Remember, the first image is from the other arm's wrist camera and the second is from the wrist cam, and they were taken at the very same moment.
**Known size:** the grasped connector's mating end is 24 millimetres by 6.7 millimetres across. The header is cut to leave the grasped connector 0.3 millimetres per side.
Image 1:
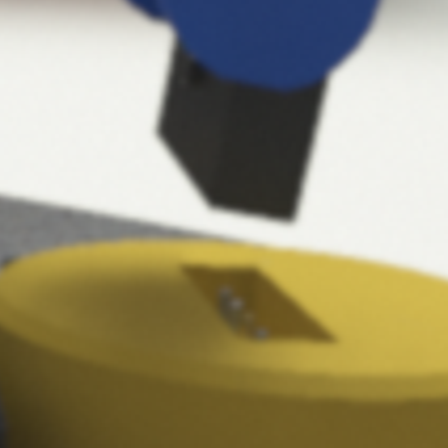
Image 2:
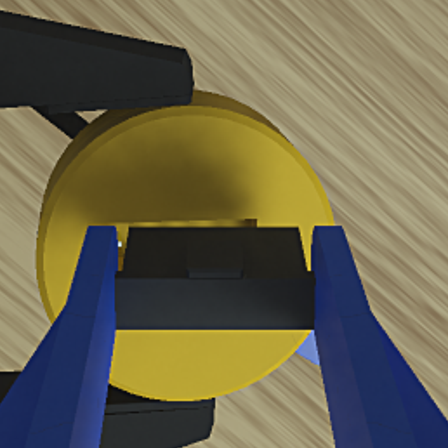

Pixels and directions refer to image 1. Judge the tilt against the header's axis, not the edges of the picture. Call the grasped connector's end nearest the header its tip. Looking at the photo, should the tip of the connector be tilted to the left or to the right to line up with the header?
To the right.
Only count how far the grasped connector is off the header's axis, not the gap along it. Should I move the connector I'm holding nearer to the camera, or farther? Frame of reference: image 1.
I should move it nearer.
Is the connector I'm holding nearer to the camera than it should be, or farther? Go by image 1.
It's farther than it should be.
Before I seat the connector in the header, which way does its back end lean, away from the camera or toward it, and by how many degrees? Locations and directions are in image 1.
Toward the camera, by 4.5 degrees.
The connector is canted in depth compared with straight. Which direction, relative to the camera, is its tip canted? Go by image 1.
Away from the camera
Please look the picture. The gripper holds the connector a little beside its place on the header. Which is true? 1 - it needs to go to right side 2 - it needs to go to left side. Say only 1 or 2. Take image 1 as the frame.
1
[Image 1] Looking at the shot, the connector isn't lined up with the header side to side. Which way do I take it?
Right
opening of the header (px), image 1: (250, 298)
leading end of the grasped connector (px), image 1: (216, 176)
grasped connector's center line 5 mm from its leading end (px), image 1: (230, 116)
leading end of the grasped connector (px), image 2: (213, 247)
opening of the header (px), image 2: (176, 245)
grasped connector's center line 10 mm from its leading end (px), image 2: (214, 281)
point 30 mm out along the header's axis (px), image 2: (197, 322)
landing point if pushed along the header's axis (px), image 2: (206, 229)
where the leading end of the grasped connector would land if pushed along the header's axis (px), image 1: (209, 284)
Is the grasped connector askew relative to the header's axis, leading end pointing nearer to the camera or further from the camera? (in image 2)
nearer
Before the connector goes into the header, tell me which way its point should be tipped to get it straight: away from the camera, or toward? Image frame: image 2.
Away
